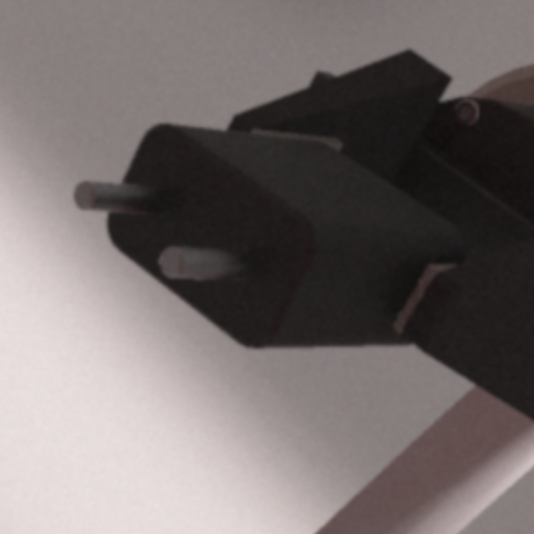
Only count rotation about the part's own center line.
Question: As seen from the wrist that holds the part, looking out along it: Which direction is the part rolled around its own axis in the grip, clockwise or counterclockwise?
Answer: clockwise

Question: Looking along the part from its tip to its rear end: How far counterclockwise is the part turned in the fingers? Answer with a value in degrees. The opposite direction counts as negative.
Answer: 4

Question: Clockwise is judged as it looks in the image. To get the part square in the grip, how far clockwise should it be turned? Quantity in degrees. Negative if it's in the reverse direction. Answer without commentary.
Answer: 4

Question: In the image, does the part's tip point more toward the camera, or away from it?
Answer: toward

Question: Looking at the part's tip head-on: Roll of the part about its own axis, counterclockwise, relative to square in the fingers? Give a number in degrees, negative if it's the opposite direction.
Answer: 4
